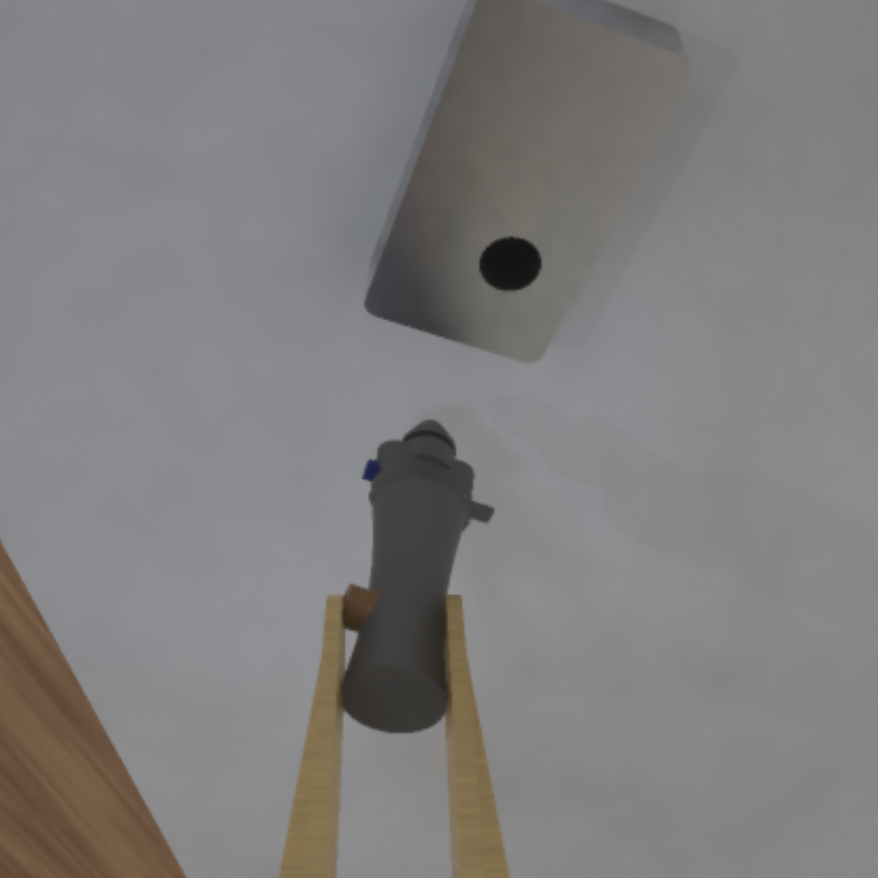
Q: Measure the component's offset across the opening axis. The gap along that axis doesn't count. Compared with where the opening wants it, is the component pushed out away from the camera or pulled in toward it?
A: Pushed out
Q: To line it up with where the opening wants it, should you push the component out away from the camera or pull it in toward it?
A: Pull in
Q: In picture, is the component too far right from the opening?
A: No
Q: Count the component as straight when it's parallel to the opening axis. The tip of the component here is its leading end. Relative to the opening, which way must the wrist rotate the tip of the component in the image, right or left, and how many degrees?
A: Left, 3.4 degrees
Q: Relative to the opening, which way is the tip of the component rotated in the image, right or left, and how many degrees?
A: Right, 3.4 degrees
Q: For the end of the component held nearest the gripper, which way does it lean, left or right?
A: left
